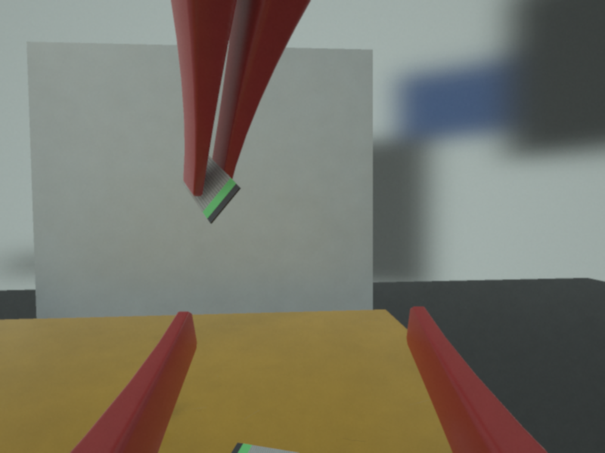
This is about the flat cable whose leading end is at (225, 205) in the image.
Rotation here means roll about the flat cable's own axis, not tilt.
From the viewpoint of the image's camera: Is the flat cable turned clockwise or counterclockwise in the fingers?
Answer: Clockwise

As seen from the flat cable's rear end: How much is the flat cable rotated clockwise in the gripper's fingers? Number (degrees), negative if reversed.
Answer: -31

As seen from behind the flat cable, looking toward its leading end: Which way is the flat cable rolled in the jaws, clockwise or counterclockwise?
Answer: Counterclockwise

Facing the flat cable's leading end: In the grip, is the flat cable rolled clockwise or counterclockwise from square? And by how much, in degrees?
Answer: Clockwise, 31°
